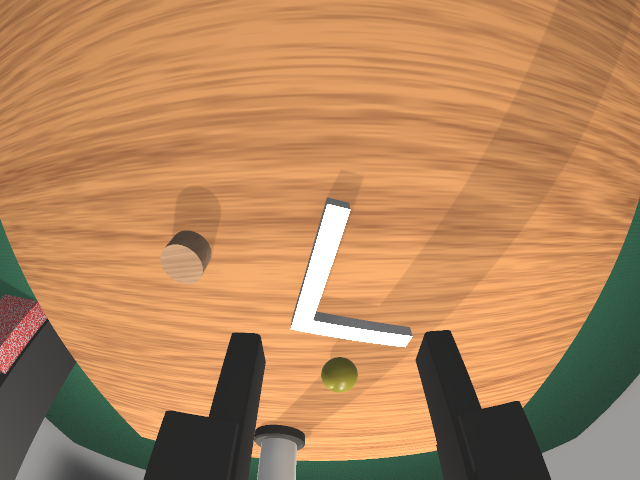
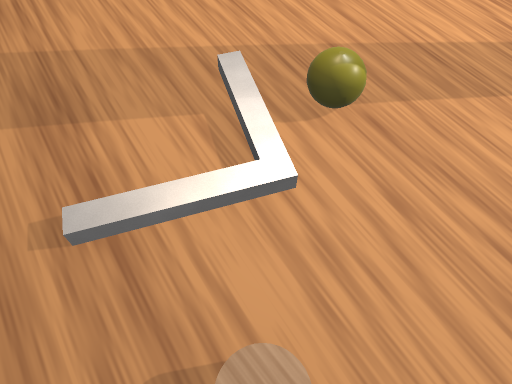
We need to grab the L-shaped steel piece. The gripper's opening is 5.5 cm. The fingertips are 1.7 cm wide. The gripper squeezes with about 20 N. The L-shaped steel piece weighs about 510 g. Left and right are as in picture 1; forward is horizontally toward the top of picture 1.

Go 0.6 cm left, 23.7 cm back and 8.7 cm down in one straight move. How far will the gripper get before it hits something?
All the way
